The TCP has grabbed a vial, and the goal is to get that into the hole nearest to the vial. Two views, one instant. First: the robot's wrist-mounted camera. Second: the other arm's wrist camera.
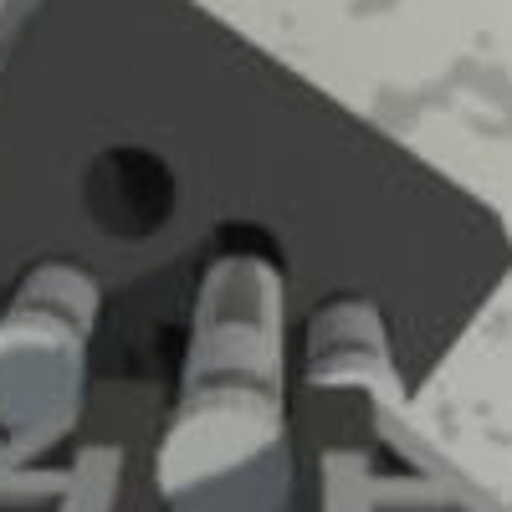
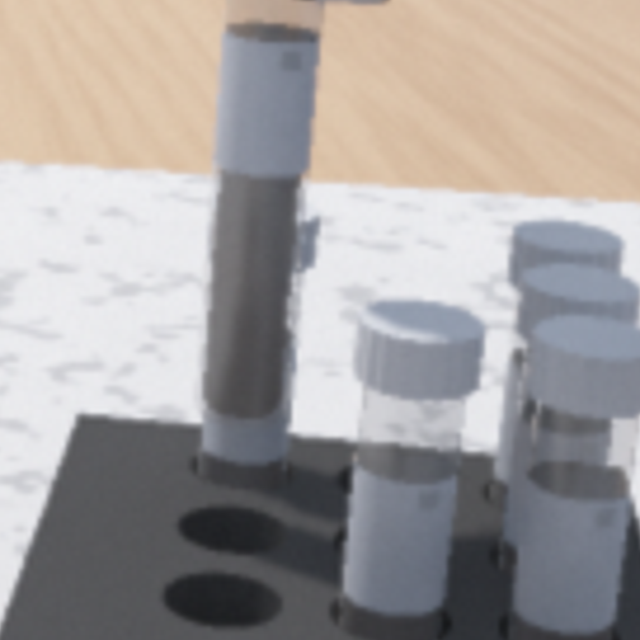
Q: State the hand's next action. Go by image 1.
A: It's lined up and straight, so push it straight in.
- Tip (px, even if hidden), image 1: [241, 294]
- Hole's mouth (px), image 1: [239, 265]
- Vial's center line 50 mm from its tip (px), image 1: [226, 462]
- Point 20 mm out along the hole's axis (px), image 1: [233, 314]
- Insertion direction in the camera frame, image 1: [0.02, -0.38, 0.93]
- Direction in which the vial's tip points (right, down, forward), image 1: [0.02, -0.38, 0.93]
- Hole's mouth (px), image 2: [233, 529]
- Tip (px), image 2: [240, 412]
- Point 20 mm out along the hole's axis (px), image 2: [249, 341]
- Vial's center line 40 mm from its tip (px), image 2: [273, 15]
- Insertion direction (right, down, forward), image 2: [-0.07, 0.96, 0.26]
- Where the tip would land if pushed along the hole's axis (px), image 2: [230, 527]
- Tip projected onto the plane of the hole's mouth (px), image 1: [243, 265]

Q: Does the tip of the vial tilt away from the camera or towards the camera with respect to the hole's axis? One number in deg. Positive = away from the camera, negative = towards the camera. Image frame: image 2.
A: 0

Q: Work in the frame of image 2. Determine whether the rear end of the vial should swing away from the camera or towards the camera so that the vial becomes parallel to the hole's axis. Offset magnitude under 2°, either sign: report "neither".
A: neither
